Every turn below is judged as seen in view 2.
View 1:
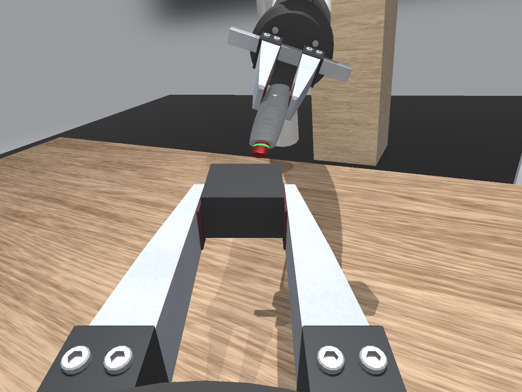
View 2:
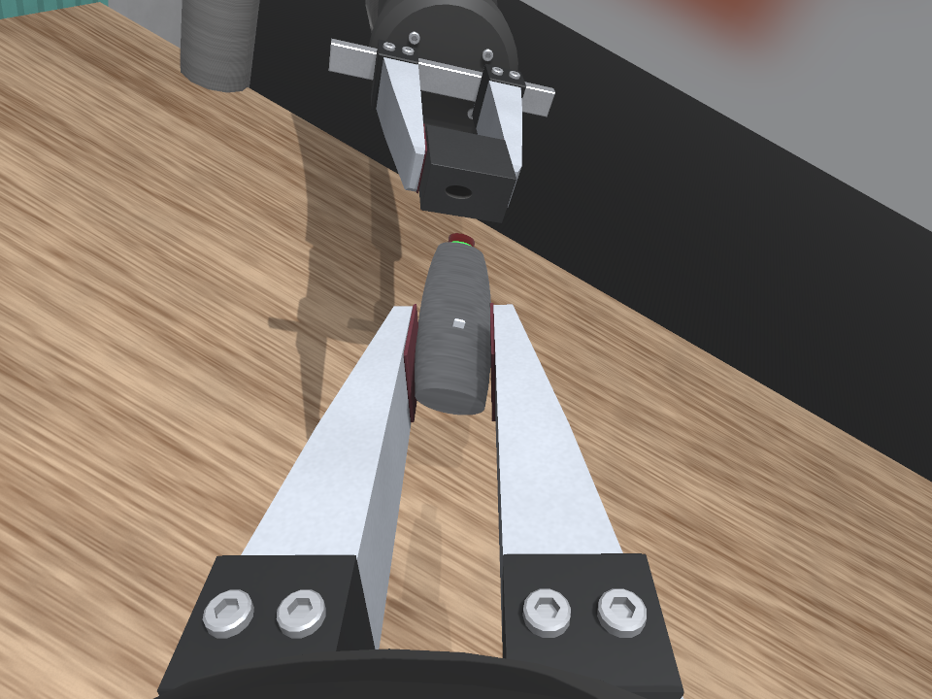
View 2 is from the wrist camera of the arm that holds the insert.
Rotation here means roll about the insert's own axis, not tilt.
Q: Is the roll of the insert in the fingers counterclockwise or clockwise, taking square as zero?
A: Clockwise
